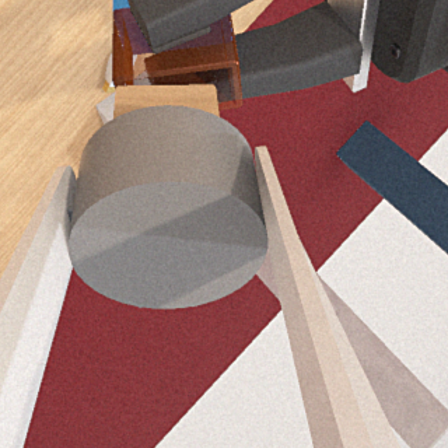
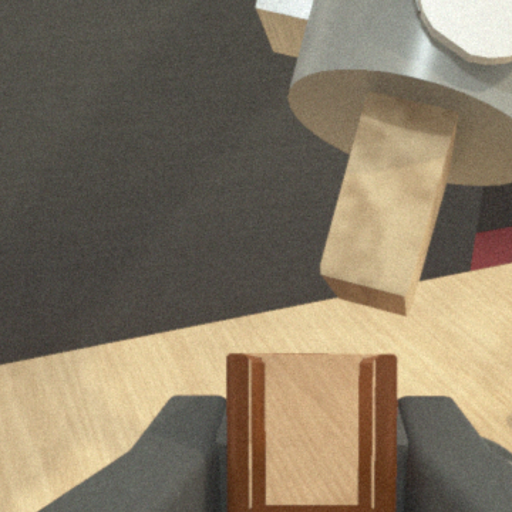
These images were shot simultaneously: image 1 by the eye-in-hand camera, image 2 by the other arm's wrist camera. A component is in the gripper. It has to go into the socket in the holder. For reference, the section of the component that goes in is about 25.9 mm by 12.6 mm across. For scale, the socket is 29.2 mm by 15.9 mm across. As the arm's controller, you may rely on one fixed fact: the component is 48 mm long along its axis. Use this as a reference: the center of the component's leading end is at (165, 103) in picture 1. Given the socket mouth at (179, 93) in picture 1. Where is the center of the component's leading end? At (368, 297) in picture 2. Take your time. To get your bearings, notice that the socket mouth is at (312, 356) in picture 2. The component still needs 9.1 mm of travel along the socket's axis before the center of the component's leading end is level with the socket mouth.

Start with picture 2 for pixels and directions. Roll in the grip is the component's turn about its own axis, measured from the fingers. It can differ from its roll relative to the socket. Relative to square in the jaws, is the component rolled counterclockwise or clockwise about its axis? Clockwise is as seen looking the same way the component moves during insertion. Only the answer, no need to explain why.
clockwise

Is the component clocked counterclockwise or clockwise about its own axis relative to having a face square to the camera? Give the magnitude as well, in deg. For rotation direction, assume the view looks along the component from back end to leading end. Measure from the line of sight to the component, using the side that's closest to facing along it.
6 deg clockwise

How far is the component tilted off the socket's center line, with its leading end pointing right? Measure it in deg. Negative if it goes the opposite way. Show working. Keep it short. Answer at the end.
Leading end at (368, 297)
30 mm back along its center line: (421, 105)
If it were straight, that would be at (369, 97)
The difference has a component of 51.9 px right
At about 6.62 px/mm, that's 51.9 / 6.62 = 7.8 mm
Its back end leans asin(7.8 / 30) = 15° that way, so its leading end points left
So: -15

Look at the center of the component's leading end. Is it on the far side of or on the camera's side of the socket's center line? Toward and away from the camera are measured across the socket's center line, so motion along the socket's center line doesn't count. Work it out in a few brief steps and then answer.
Picture 2: leading end at (368, 297), socket at (312, 356)
Picture 1: leading end at (165, 103), socket at (179, 93)
Let g be the gap along the axis, d the offset away from picture 2's camera, and s the offset to the right in picture 2
s ≈ 8.5 mm
In picture 2 it looks 9.0 mm out along the axis: 1.0 g - 0.02 d = 9.0
In picture 1 it looks -3.9 mm across the axis (right is positive): -1.0 d - 0.04 s = -3.9
Solving: g = 9.1 mm, d = 3.6 mm
So: far side

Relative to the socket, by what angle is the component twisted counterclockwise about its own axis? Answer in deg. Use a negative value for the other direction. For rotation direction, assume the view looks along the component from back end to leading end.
-8
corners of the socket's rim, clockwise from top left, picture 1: (124, 83), (228, 69), (232, 103), (134, 116)
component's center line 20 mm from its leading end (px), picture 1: (166, 155)
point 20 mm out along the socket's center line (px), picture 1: (184, 153)
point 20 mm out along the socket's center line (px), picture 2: (312, 220)
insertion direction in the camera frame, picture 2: [0.00, 1.00, 0.07]
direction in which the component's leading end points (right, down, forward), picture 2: [-0.27, 0.96, 0.06]
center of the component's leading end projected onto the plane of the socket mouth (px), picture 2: (367, 356)
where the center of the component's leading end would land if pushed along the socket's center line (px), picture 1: (164, 76)

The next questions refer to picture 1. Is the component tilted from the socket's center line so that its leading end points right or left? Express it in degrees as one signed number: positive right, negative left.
1

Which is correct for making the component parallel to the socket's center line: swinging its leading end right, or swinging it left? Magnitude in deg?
1 deg left
